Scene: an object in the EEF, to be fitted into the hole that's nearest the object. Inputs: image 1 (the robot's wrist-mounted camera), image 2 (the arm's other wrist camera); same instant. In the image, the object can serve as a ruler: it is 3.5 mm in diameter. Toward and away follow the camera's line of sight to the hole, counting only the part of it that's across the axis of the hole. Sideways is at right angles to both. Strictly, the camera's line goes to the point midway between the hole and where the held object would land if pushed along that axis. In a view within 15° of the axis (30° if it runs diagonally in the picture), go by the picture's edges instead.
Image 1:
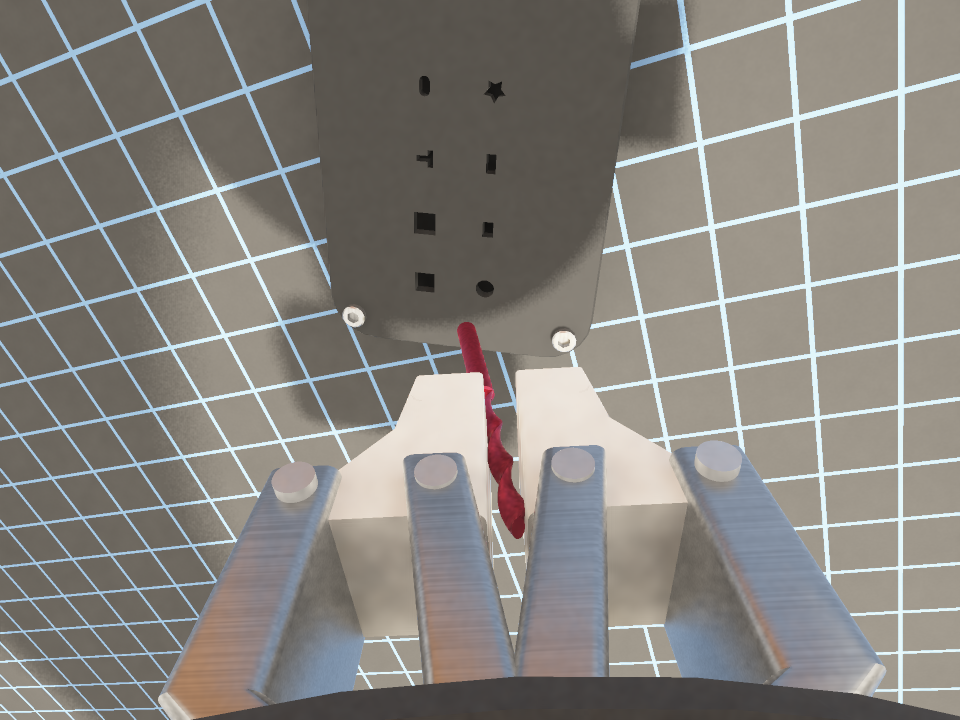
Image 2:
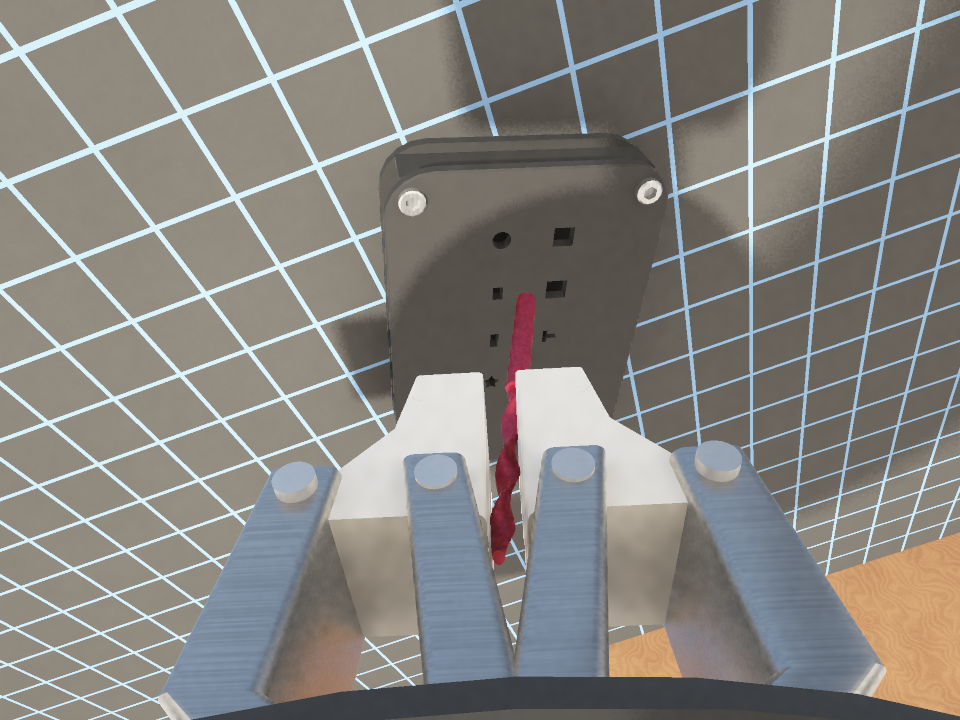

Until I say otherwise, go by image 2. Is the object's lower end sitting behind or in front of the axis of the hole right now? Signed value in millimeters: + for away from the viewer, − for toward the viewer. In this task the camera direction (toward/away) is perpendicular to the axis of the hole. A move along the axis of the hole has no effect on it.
0.6
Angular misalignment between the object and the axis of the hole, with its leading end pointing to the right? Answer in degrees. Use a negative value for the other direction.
17
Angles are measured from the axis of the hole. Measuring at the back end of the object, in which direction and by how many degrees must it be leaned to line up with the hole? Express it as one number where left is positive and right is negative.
-17°
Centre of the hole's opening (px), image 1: (484, 288)
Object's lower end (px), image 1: (466, 329)
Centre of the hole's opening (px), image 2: (501, 240)
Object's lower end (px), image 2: (526, 298)
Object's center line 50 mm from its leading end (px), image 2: (500, 540)
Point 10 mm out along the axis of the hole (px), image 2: (512, 267)
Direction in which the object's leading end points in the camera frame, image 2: [0.12, -0.67, 0.73]
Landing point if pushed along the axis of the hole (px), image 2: (503, 242)
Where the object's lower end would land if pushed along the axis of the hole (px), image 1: (482, 286)
